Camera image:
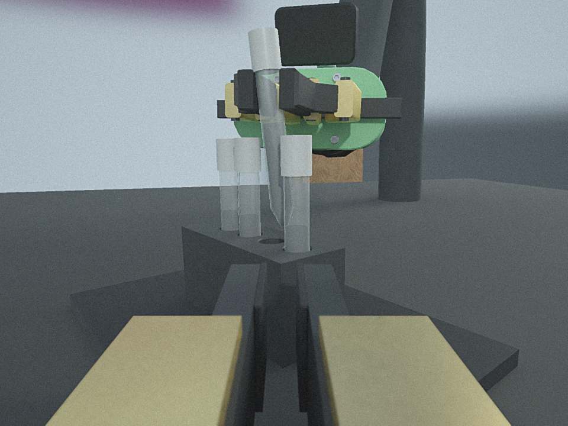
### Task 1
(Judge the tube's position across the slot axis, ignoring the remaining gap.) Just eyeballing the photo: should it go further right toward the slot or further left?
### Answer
It should go further left.
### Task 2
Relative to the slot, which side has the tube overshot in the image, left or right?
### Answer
Right
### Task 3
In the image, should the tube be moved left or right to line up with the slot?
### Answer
Left
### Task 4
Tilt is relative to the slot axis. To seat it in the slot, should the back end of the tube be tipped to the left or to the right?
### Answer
right
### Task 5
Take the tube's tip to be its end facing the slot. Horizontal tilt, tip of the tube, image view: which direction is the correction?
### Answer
Left
